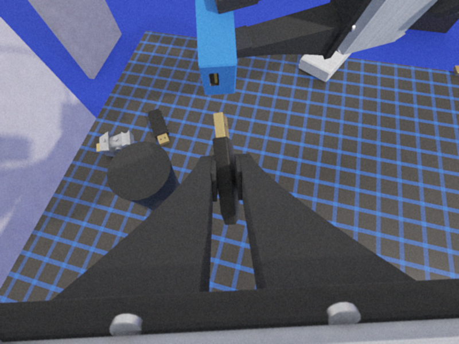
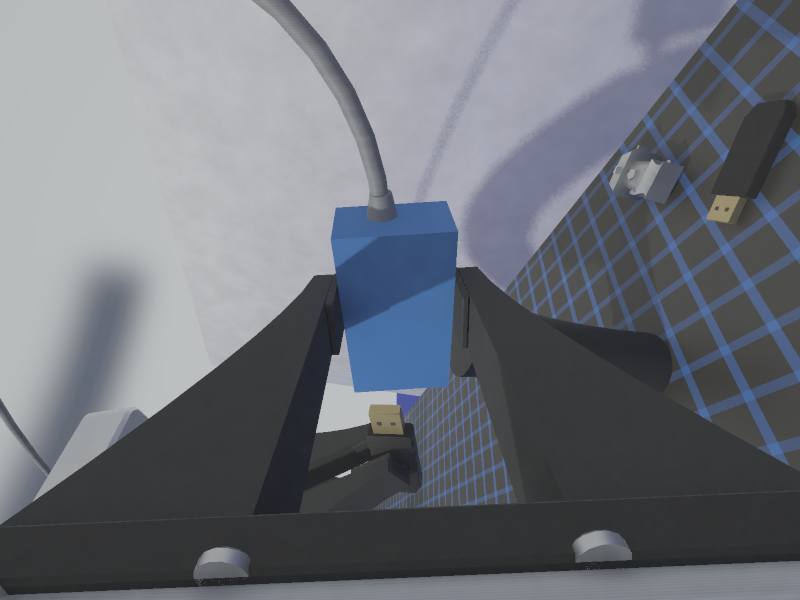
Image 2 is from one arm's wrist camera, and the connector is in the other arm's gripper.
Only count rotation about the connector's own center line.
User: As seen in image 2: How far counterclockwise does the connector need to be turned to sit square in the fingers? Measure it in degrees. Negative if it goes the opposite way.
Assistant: 10
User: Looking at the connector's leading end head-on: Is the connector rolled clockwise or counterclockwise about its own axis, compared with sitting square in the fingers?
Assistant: clockwise
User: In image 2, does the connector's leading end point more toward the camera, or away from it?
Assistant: toward
